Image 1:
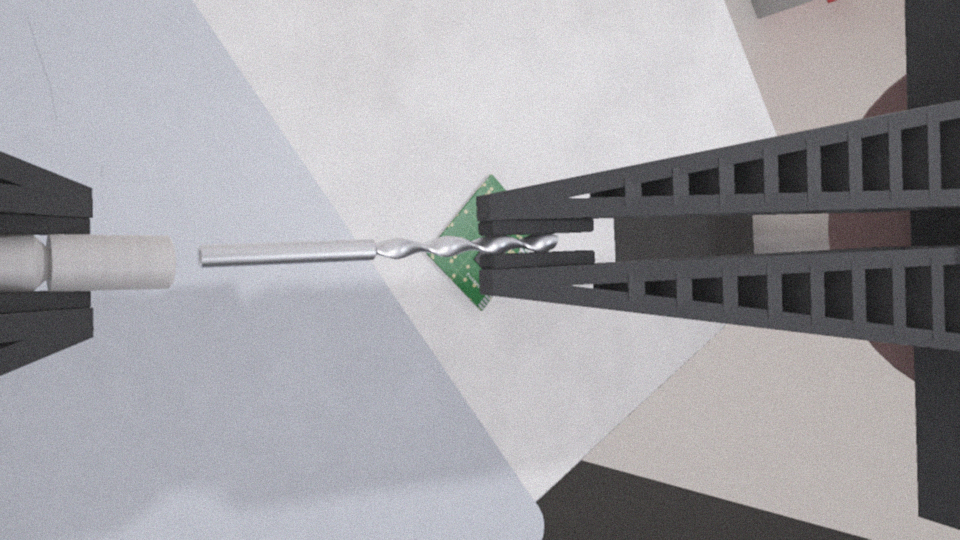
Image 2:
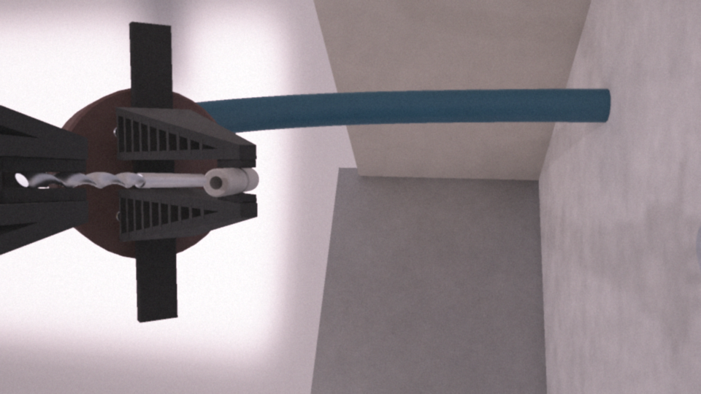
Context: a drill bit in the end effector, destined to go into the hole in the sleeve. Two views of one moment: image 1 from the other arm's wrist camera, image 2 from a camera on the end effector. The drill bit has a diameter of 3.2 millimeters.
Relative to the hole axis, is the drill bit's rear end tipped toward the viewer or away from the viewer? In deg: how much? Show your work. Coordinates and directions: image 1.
Leading end at (198, 256)
50 mm back along its center line: (533, 243)
If it were straight, that would be at (505, 256)
The difference has a component of 32.4 px toward the viewer
At about 3.7 px/mm, that's 32.4 / 3.7 = 8.8 mm
Its rear end leans asin(8.8 / 50) = 10° that way, so its leading end points away from the viewer
Final answer: 10° toward

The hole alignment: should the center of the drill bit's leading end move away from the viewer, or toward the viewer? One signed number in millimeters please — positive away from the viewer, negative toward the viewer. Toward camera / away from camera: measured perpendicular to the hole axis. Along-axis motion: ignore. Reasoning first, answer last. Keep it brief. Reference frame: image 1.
Image 1: leading end at (198, 256), hole at (169, 262)
Image 2: leading end at (201, 180), hole at (216, 182)
Let g be the gap along the axis, d the offset away from image 1's camera, and s the offset downward in image 1
s ≈ -0.7 mm
In image 1 it looks 3.5 mm out along the axis: 0.97 g - 0.23 d = 3.5
In image 2 it looks 3.3 mm out along the axis: 0.36 g - 0.93 d + 0.1 s = 3.3
Solving: g = 3.0 mm, d = -2.5 mm
Final answer: 2.5

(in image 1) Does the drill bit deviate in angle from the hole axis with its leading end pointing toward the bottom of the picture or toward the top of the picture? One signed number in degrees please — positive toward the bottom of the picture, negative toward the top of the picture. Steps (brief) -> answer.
Leading end at (198, 256)
50 mm back along its center line: (533, 243)
If it were straight, that would be at (505, 256)
The difference has a component of 12.1 px toward the top of the picture
At about 6.21 px/mm, that's 12.1 / 6.21 = 1.9 mm
Its rear end leans asin(1.9 / 50) = 2° that way, so its leading end points toward the bottom of the picture
Final answer: 2

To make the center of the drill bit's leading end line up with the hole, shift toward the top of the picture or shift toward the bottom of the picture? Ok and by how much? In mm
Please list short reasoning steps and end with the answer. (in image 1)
Leading end at (198, 256), hole at (169, 262)
Gap along the axis ≈ 3.0 mm
Pushed straight in, it lands at (174, 256)
Its miss has a component of 5.7 px toward the top of the picture
Scale that way ≈ 7.58 px/mm
Offset = 5.7 / 7.58 = 0.8 mm
Final answer: 0.8 mm down

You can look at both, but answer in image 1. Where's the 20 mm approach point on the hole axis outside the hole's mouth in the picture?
(311, 261)

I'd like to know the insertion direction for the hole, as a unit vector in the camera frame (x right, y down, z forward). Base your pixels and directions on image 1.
[-0.83, 0.01, -0.55]

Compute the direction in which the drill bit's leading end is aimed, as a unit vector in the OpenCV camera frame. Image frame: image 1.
[-0.92, 0.05, -0.40]

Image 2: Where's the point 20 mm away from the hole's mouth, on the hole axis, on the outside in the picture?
(183, 186)

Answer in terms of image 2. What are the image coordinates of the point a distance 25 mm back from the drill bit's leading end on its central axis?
(136, 180)

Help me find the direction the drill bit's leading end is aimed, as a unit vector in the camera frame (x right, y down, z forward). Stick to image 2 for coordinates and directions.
[0.32, -0.02, 0.95]

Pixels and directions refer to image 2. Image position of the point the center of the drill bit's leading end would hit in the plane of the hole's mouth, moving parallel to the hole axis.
(206, 180)
